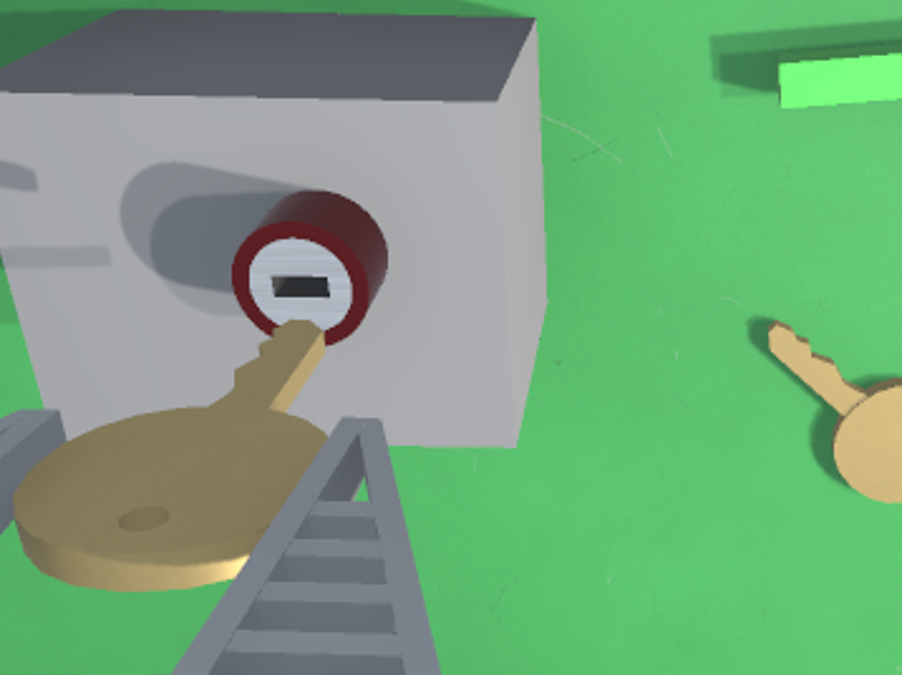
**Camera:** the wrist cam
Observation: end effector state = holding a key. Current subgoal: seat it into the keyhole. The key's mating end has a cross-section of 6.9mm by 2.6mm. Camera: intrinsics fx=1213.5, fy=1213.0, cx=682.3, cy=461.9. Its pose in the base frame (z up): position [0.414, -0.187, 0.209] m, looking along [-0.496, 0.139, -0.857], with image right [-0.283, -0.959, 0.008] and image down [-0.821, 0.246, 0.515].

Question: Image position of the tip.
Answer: (301, 330)

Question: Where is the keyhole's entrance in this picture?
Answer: (300, 286)

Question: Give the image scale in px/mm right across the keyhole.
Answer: 7.9

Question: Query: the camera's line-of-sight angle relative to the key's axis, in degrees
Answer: 29

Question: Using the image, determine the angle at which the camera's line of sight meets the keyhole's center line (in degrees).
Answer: 28

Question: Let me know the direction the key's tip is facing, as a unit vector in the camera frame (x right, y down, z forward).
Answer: [0.01, -0.49, 0.87]

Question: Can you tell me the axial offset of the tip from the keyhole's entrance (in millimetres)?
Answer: 16

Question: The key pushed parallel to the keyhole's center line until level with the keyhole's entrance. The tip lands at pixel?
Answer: (333, 278)

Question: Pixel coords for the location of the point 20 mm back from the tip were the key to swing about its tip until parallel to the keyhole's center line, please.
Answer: (249, 413)

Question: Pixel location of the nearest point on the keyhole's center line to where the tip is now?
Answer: (265, 339)

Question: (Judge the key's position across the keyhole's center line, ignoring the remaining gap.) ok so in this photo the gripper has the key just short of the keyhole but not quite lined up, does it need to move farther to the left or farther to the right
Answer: farther to the left

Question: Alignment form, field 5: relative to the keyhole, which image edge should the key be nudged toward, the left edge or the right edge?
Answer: Left edge

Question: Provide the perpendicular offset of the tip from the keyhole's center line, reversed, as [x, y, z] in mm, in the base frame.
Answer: [0.1, 4.5, 0.0]

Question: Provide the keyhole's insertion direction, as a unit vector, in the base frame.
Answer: [0.00, 0.00, -1.00]

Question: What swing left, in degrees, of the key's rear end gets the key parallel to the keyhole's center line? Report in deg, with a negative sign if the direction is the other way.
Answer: -1

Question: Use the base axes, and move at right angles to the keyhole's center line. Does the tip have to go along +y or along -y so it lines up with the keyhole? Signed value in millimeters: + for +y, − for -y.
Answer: 4

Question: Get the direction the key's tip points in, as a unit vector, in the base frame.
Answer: [-0.04, -0.01, -1.00]

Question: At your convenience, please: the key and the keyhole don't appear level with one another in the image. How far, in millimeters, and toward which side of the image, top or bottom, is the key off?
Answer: Toward the top, 1 mm

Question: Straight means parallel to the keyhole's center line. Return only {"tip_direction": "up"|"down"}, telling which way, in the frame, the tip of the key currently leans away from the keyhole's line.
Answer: {"tip_direction": "down"}

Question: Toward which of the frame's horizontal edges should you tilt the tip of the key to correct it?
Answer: Toward the top edge
